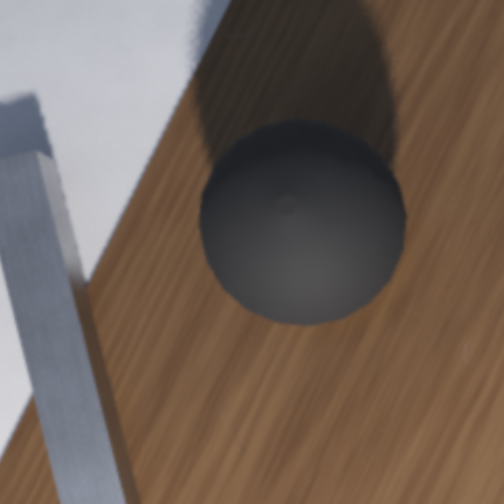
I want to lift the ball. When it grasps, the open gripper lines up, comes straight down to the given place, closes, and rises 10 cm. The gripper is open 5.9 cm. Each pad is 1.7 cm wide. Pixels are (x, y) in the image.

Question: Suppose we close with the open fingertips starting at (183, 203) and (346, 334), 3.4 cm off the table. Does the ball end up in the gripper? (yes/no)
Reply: yes
